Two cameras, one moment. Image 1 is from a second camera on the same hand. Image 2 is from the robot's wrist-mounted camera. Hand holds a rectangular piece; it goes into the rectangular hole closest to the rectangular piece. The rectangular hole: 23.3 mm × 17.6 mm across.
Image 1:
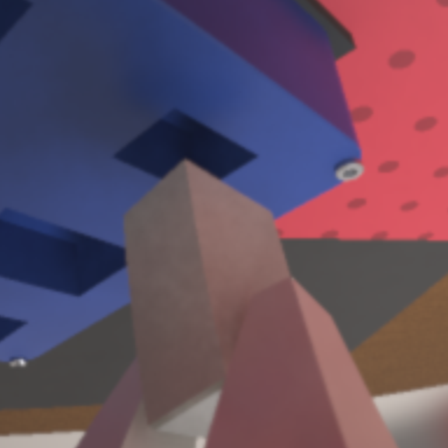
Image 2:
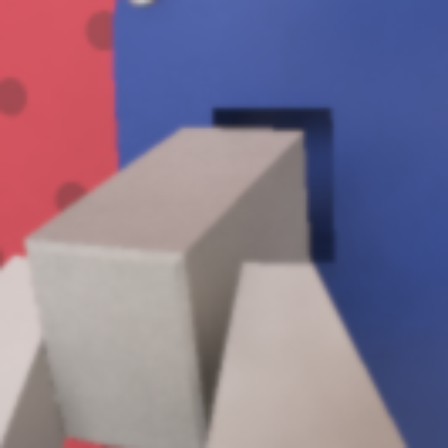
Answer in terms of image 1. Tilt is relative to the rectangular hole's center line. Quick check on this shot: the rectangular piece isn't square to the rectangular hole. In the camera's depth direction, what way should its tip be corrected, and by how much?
Toward the camera, 11°

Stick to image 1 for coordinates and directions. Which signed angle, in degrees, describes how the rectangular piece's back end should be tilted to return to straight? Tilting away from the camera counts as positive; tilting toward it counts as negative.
+11°

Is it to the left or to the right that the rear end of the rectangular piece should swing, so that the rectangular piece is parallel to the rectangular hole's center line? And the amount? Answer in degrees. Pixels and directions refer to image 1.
left, 2 deg
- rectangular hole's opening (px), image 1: [186, 156]
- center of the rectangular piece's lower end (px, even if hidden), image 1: [198, 210]
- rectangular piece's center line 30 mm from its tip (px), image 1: [228, 358]
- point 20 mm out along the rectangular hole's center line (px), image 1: [197, 249]
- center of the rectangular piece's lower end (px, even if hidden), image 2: [248, 208]
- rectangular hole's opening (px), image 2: [273, 186]
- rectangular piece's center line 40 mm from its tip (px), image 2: [114, 358]
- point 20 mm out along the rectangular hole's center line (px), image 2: [250, 221]
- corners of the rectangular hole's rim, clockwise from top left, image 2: [212, 108], [332, 107], [334, 263], [219, 261]
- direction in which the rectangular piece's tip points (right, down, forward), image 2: [0.16, -0.28, 0.95]
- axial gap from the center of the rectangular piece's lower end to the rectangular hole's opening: 12.9 mm
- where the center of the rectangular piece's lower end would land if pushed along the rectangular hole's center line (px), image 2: [264, 187]
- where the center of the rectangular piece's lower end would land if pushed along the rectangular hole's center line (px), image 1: [191, 152]

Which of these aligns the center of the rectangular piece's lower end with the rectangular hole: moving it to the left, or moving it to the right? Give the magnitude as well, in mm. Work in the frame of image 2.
right, 1.5 mm
